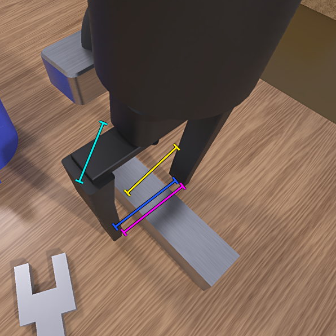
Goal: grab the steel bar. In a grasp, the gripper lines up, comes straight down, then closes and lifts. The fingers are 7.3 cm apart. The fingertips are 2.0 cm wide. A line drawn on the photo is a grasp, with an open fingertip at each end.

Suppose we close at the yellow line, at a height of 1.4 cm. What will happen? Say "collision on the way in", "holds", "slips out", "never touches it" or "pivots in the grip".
collision on the way in
